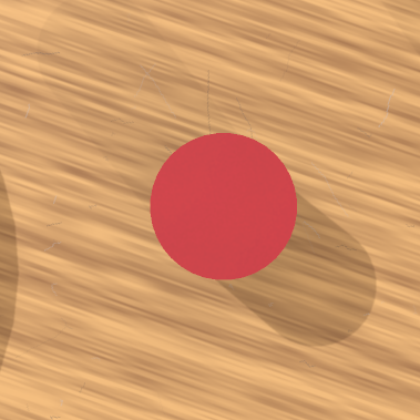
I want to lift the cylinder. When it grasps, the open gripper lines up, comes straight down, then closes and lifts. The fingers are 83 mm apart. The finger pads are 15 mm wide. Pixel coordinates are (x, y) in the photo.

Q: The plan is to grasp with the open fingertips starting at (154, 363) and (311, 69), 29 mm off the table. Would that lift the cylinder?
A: Yes
